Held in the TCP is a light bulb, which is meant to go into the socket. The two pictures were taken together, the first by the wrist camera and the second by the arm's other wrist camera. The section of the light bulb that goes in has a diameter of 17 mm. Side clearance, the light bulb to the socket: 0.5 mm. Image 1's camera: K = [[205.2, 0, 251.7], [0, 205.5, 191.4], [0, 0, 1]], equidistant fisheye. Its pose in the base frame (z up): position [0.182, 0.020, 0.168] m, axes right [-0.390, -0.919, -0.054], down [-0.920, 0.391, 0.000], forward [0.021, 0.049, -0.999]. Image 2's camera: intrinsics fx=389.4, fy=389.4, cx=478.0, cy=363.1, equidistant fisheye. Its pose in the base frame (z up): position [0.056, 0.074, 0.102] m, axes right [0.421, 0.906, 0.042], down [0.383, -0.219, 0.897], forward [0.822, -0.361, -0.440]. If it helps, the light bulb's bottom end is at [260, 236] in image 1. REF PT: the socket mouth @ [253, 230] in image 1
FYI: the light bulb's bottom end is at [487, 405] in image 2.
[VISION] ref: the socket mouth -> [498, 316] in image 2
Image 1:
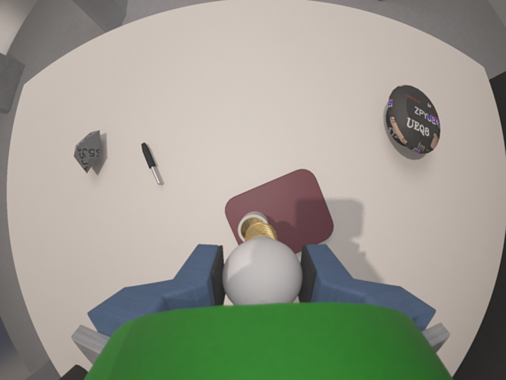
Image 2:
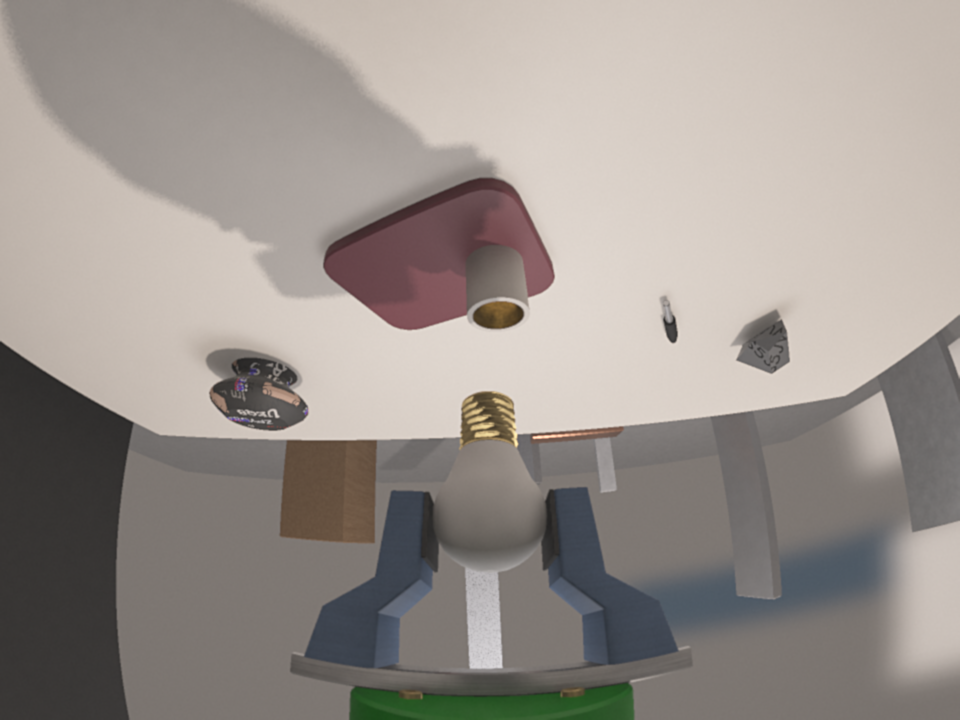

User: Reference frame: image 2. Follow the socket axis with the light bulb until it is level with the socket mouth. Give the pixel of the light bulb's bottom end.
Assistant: [483, 320]
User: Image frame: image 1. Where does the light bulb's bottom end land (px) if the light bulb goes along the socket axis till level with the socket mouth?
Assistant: [261, 226]
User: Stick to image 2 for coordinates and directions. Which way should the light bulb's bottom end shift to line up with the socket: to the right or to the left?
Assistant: right
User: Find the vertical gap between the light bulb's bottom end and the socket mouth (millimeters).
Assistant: 30.9
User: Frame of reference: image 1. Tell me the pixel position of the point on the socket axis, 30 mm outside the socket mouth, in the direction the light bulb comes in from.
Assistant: [251, 240]
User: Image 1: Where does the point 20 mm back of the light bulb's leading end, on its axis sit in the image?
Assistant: [261, 255]
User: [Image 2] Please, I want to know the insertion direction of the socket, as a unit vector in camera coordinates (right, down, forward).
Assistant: [-0.04, -0.90, 0.44]
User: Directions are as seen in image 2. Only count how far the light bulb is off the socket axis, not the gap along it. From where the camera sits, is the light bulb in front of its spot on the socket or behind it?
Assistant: behind
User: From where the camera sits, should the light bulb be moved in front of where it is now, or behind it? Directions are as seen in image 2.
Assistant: in front
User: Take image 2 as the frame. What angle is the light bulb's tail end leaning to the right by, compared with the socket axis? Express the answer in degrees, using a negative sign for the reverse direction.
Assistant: -1
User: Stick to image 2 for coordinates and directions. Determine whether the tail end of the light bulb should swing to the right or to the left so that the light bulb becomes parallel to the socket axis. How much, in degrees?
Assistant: 1° right
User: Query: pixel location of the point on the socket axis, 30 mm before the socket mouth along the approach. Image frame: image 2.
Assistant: [504, 398]
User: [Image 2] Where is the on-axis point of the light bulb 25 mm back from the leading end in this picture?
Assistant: [489, 479]
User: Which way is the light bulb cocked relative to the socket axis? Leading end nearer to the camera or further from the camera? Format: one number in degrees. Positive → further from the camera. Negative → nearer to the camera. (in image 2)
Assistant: 14
